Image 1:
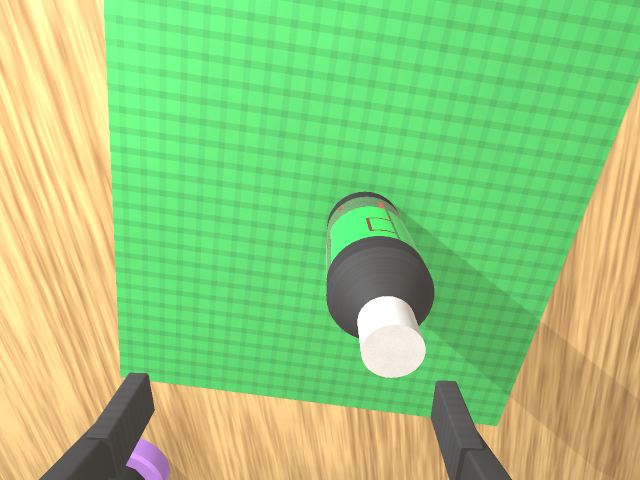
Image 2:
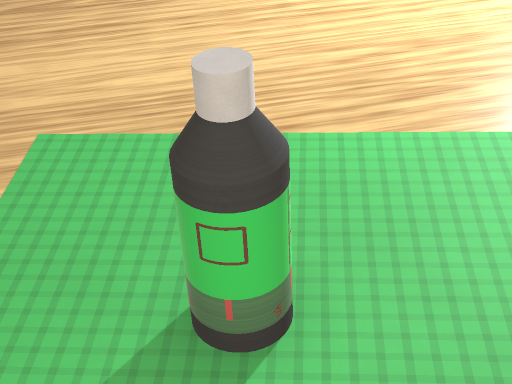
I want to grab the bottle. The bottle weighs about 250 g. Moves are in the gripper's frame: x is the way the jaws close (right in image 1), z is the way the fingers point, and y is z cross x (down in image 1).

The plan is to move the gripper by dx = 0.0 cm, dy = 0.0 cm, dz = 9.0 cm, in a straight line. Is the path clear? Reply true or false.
false

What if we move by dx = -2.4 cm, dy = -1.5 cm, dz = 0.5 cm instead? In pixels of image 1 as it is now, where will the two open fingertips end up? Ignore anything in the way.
(81, 345) and (362, 352)

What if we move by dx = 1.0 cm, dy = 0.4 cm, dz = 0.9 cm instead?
(192, 383) and (454, 390)

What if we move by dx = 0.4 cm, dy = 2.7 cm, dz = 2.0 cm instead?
(191, 409) and (422, 415)

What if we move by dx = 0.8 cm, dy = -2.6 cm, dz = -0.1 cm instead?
(163, 327) and (469, 335)

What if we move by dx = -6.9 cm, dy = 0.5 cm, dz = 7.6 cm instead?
(81, 289) and (261, 293)

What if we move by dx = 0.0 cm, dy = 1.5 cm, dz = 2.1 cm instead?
(179, 382) and (415, 388)

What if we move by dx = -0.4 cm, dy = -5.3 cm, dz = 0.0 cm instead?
(113, 243) and (441, 250)
